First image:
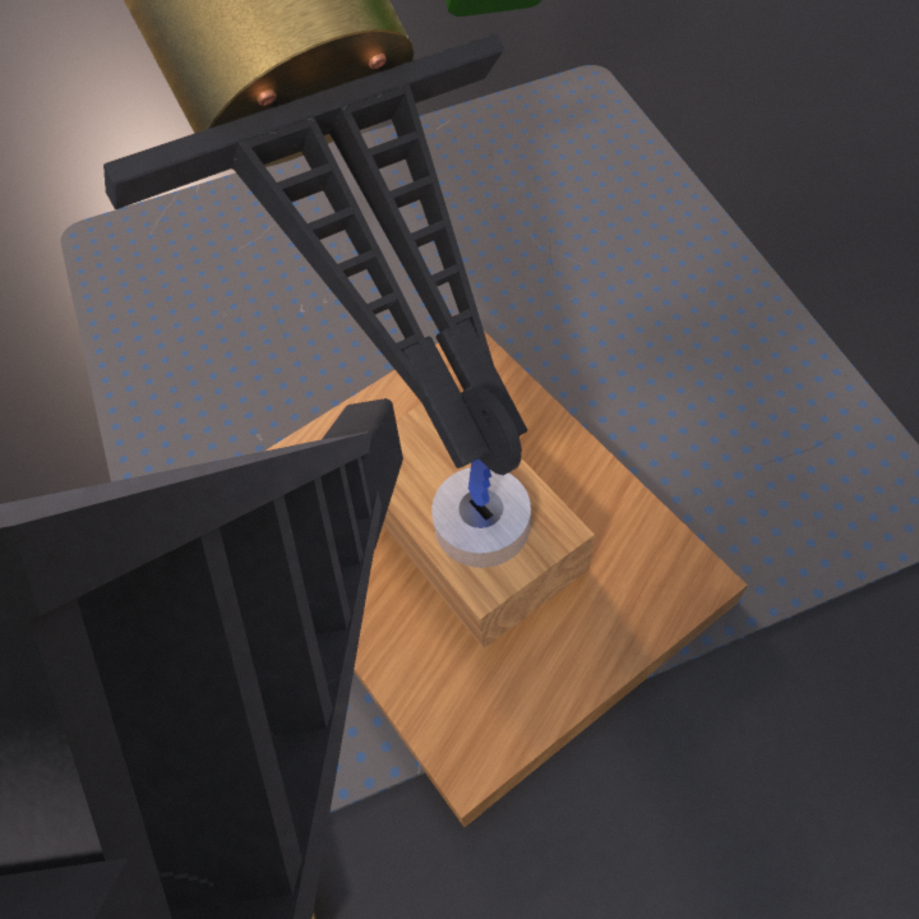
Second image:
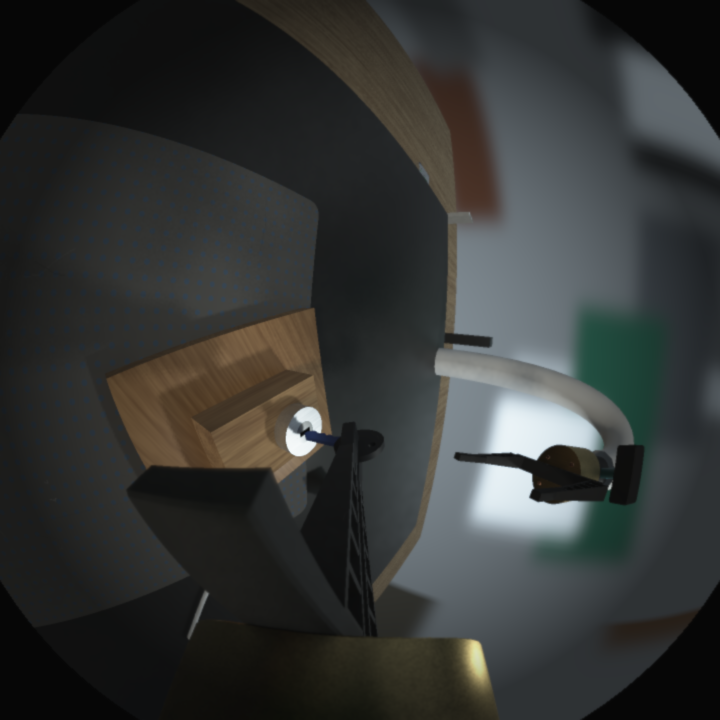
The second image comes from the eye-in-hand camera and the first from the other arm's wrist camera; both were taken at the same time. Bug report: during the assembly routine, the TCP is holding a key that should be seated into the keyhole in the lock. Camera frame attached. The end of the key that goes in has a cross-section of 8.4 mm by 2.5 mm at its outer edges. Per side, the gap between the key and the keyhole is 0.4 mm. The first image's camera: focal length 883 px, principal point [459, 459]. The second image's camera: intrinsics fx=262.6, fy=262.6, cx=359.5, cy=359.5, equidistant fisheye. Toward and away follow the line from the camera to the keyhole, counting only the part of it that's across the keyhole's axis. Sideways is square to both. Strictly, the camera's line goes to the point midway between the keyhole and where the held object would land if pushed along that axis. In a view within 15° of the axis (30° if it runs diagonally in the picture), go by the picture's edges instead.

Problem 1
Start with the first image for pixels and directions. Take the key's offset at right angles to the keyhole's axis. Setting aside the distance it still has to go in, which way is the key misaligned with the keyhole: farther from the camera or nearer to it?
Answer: Farther
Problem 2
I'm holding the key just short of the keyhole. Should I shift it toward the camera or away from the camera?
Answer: I should shift it toward the camera.
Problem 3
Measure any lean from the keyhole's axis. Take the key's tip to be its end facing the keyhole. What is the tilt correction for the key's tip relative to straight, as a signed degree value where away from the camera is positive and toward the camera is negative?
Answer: +2°
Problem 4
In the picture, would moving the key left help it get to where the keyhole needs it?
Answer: No
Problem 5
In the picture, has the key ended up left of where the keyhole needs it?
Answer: Yes
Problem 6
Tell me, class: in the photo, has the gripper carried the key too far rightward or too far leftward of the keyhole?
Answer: It has carried it too far leftward.
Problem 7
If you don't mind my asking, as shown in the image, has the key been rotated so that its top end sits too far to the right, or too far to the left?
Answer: Its top end sits 7° too far to the right.
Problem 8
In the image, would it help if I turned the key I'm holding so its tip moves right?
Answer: Yes
